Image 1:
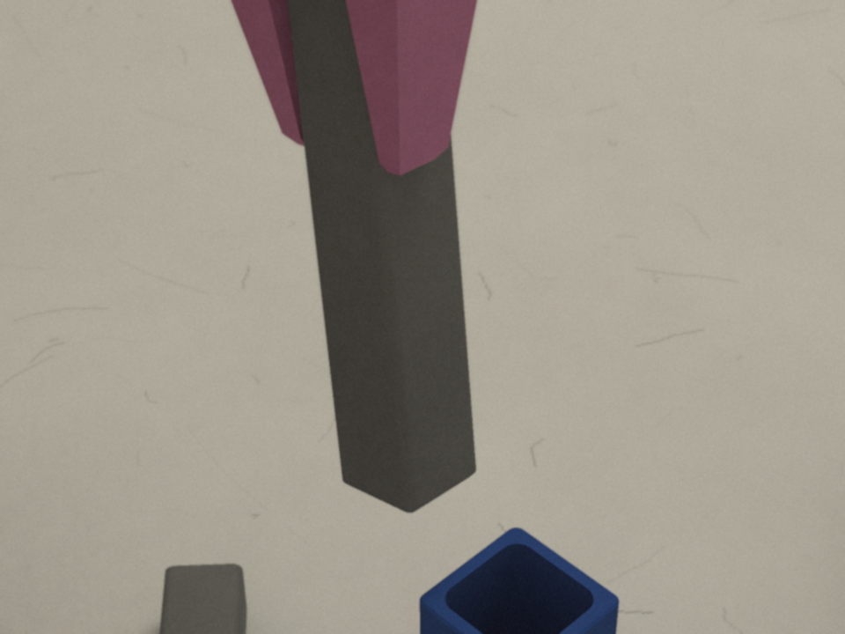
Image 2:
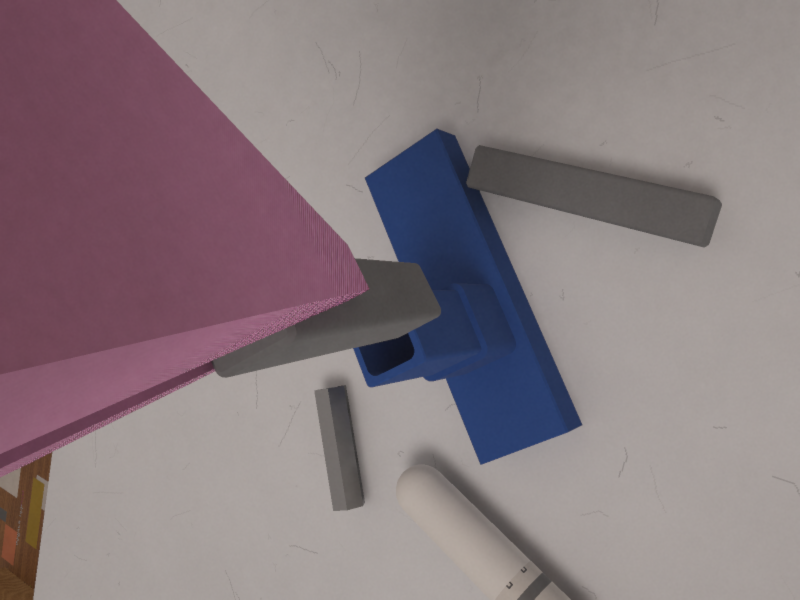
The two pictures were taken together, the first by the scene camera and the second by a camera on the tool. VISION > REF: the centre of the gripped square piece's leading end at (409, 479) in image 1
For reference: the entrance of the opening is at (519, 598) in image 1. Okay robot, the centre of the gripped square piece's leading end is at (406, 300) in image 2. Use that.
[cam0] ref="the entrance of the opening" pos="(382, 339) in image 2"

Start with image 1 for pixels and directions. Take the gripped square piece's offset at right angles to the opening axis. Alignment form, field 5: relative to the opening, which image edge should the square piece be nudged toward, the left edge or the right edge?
Right edge
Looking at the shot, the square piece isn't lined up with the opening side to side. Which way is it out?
Left
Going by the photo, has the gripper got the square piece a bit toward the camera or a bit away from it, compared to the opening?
A bit away from the camera, 10.6 mm.
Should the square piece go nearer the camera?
Yes
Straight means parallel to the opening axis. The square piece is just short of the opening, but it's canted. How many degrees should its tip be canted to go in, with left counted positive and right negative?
+4.3°
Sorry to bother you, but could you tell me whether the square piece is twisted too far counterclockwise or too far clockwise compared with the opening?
Counterclockwise
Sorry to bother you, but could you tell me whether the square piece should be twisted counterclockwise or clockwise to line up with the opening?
Clockwise
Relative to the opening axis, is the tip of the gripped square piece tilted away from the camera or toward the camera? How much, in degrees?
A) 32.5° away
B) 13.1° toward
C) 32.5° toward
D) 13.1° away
B
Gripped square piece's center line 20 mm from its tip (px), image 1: (398, 356)
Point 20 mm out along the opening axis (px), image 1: (523, 500)
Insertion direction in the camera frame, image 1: [0.00, 0.76, 0.64]
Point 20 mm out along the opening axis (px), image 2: (338, 344)
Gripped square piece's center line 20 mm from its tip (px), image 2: (377, 303)
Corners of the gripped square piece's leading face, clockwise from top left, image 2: (373, 289), (416, 265), (439, 312), (395, 335)
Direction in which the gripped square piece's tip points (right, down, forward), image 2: [0.32, -0.03, 0.95]
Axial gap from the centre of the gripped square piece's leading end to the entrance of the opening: 12.9 mm
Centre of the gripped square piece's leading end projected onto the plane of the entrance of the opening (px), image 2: (432, 299)
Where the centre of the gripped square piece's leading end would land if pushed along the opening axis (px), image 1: (410, 542)
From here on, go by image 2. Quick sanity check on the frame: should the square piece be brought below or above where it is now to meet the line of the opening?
Below
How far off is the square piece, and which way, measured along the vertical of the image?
9.6 mm toward the top
